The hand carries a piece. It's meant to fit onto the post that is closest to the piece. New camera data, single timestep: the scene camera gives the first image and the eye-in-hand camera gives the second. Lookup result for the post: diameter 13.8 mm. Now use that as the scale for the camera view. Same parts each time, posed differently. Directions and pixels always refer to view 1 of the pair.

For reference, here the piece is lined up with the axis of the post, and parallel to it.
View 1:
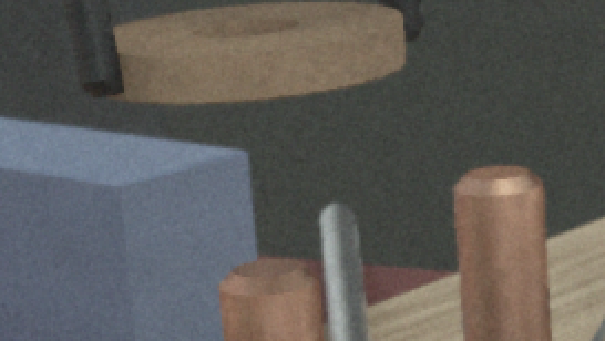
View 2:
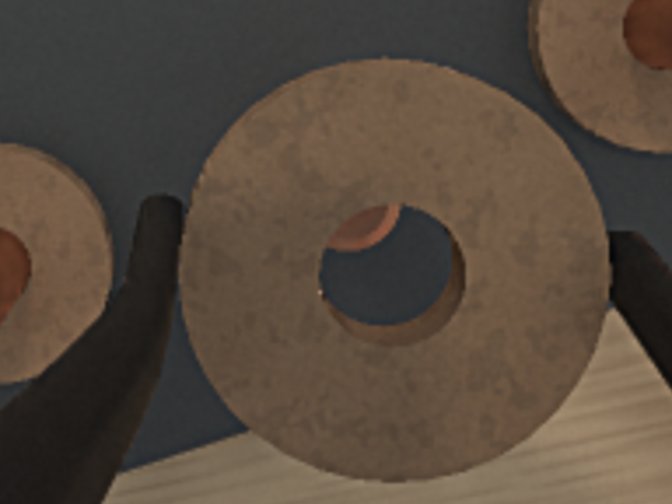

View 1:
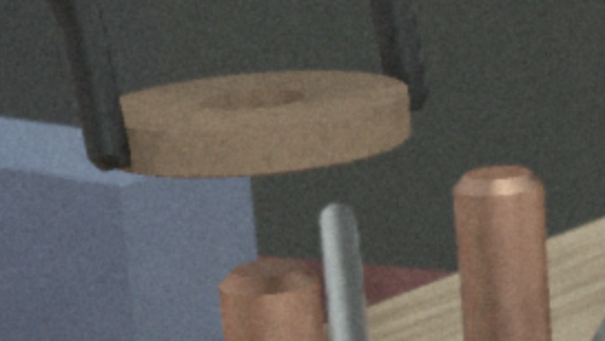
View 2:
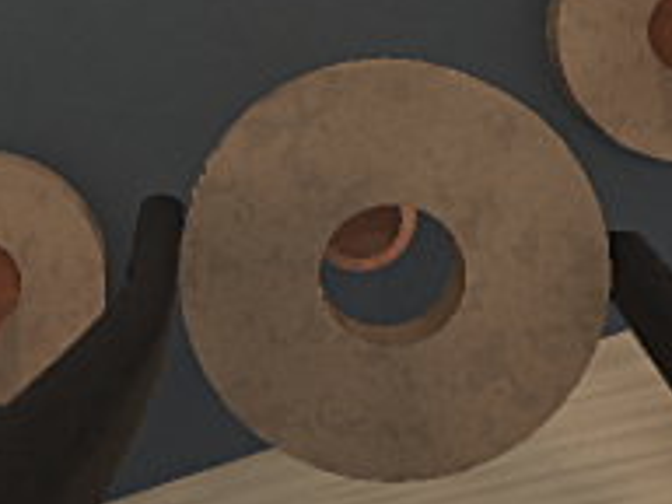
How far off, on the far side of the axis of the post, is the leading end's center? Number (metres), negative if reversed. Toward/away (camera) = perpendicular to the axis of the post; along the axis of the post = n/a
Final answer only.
0.0001

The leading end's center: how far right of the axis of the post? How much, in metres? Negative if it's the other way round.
0.0000

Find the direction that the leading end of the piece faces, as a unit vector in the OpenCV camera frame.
[0.07, 0.94, 0.32]

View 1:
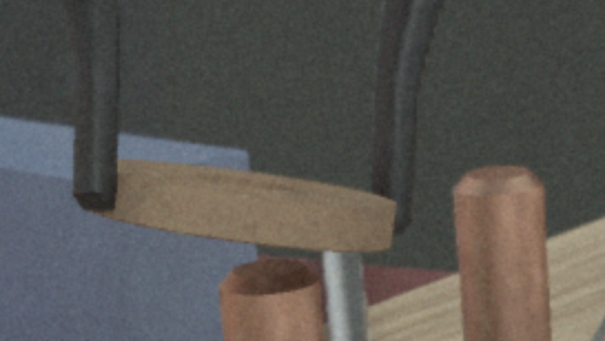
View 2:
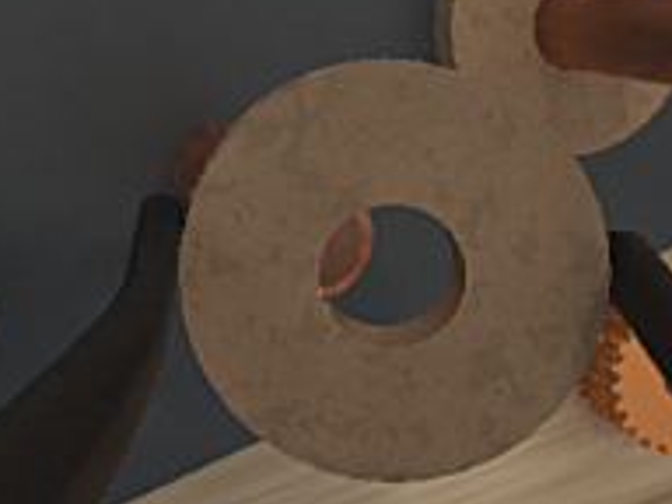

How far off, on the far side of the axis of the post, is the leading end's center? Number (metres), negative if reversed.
-0.0023

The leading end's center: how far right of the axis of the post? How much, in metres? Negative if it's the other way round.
-0.0037

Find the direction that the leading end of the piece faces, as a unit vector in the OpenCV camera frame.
[-0.14, 0.97, 0.19]

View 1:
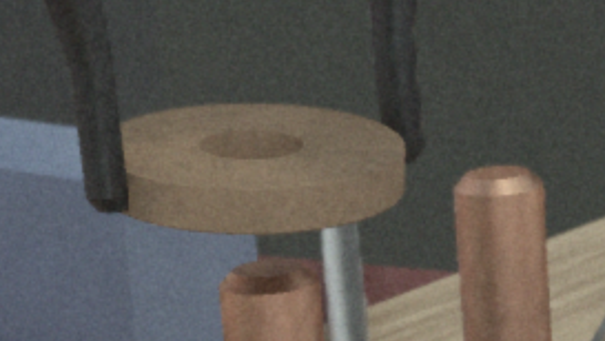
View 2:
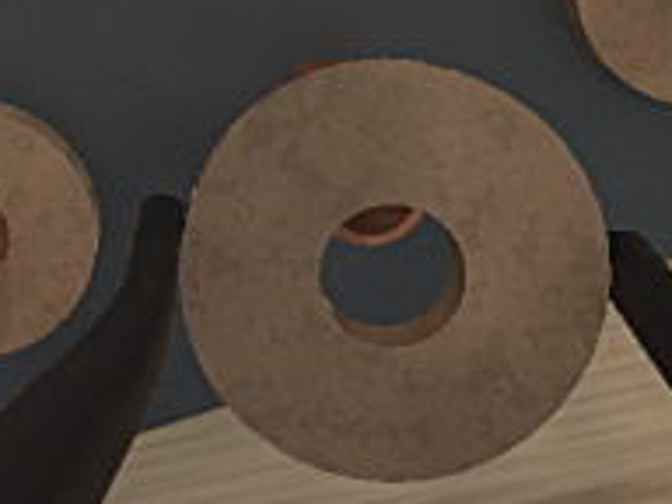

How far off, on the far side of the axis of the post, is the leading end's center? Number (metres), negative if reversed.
0.0032

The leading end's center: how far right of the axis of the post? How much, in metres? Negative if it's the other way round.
-0.0012

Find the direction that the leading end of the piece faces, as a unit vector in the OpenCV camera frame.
[-0.01, 0.92, 0.40]

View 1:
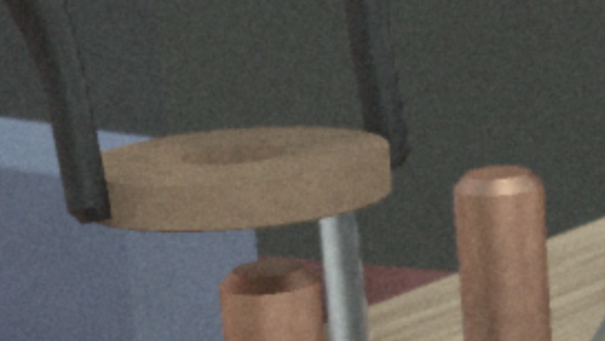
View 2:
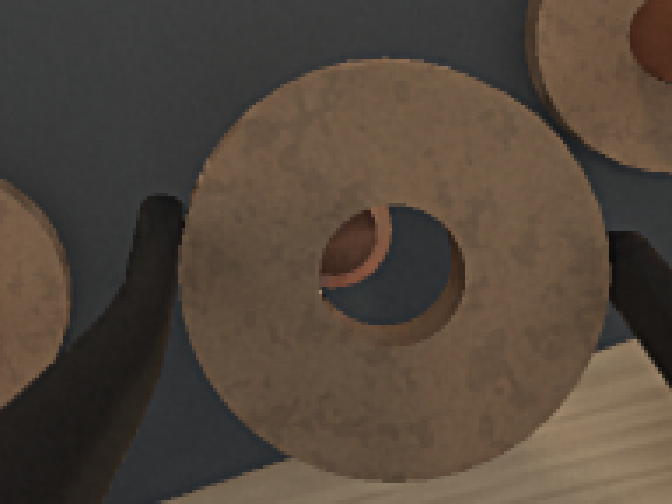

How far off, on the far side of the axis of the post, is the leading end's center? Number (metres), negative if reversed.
-0.0018

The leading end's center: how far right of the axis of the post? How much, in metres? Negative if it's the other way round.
-0.0033

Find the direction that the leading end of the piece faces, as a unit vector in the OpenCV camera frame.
[0.07, 0.95, 0.30]

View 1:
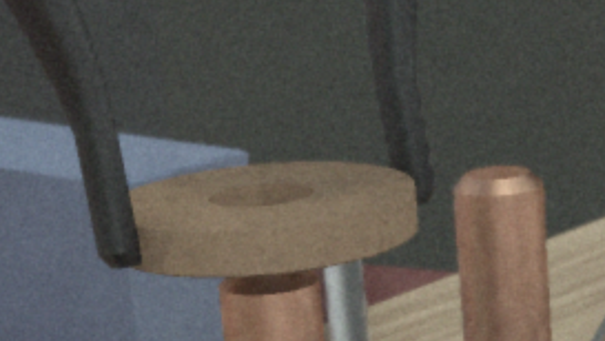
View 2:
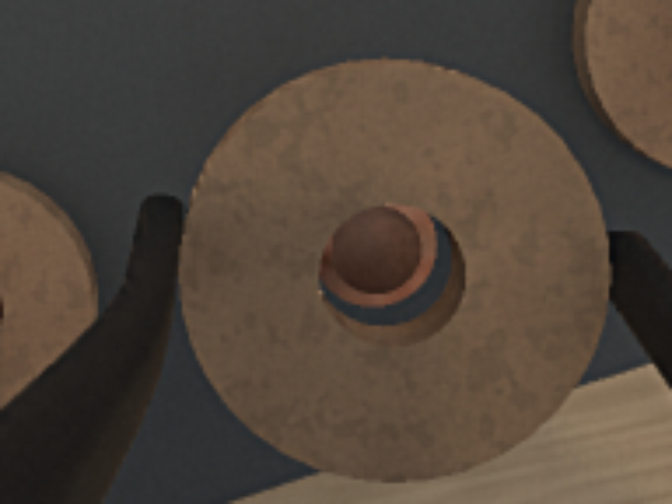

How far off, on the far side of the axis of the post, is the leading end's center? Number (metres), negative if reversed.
-0.0001

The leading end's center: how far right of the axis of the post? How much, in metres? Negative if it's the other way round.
0.0000

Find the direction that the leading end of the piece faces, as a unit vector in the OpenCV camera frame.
[0.08, 0.94, 0.32]
